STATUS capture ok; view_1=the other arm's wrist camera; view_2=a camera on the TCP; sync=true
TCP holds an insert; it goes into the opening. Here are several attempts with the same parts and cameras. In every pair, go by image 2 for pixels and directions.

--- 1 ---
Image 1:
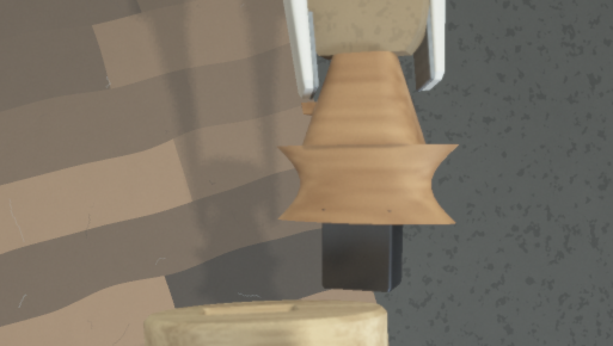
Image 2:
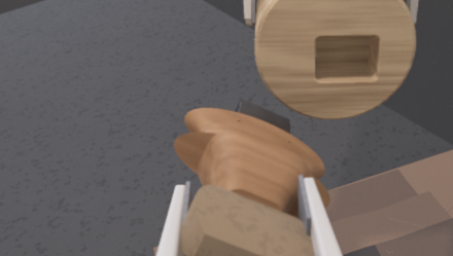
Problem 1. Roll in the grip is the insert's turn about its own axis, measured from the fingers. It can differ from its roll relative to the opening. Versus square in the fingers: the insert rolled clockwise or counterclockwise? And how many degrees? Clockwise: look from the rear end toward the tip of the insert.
clockwise, 26°
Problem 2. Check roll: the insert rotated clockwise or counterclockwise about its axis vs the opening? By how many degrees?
clockwise, 26°
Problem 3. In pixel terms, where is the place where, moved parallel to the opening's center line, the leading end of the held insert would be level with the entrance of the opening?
(257, 121)
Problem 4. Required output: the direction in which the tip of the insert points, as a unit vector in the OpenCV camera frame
[-0.01, -0.33, 0.94]

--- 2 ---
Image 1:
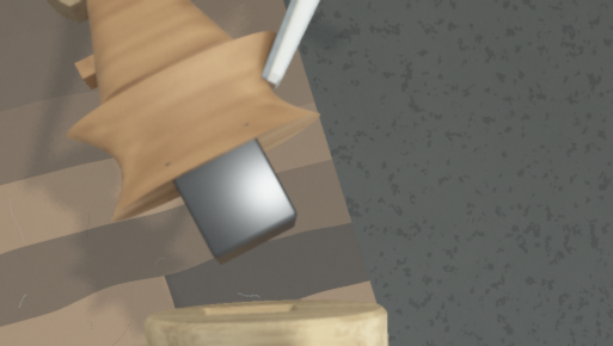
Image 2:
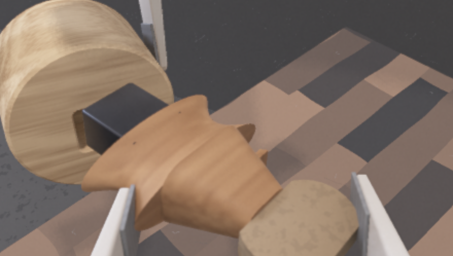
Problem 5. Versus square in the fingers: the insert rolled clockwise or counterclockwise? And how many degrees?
clockwise, 9°
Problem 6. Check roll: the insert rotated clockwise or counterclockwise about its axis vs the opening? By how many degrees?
0°
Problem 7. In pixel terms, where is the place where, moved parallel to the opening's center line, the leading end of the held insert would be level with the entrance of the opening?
(95, 88)
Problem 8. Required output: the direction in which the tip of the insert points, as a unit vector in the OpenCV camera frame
[-0.81, -0.43, 0.40]

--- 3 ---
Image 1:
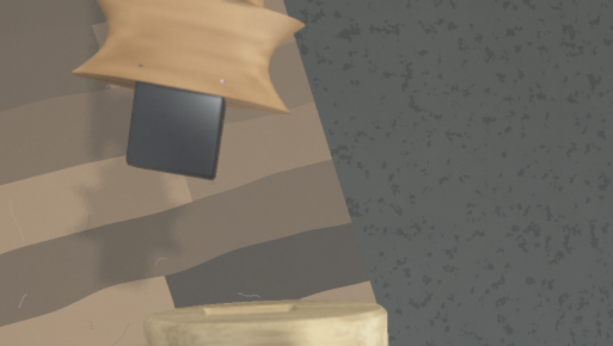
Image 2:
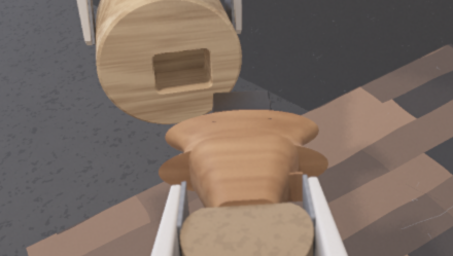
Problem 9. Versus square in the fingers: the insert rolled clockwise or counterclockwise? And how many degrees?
0°
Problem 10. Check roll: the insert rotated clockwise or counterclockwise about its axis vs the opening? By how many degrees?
0°
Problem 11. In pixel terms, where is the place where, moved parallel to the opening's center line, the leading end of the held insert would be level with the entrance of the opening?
(224, 67)
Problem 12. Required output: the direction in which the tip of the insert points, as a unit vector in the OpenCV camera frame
[-0.09, -0.44, 0.89]

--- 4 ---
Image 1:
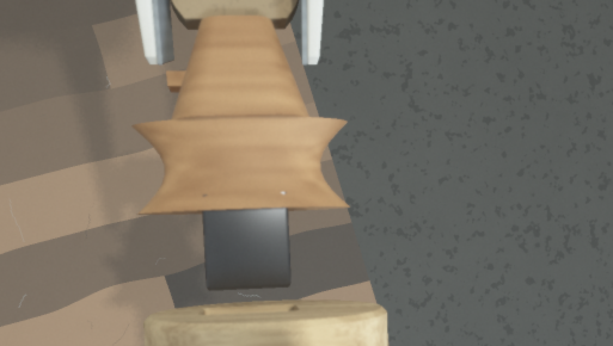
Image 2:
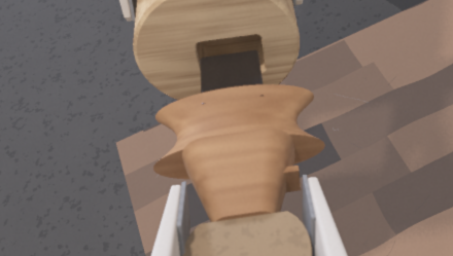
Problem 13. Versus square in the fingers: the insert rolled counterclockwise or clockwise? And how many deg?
counterclockwise, 6°
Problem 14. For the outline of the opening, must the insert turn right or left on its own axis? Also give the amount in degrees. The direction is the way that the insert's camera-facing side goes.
0°
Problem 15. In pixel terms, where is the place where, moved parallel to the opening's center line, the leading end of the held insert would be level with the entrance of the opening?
(231, 58)
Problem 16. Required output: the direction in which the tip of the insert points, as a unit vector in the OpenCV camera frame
[-0.12, -0.71, 0.70]

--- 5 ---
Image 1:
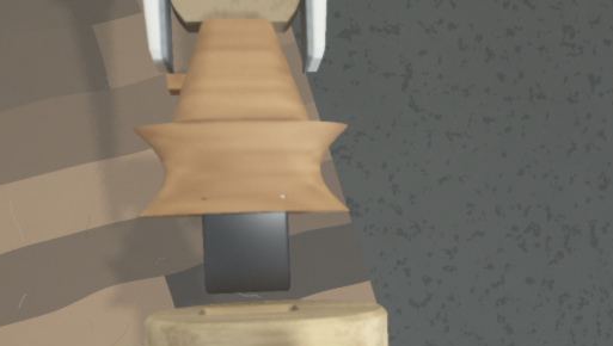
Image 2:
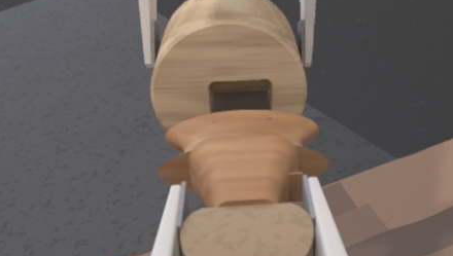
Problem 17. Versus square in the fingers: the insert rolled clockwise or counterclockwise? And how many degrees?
0°
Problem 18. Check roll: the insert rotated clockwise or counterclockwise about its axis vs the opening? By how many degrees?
0°
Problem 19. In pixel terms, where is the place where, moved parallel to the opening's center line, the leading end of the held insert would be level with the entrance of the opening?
(241, 102)
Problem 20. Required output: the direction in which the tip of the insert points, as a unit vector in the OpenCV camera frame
[-0.09, -0.44, 0.89]
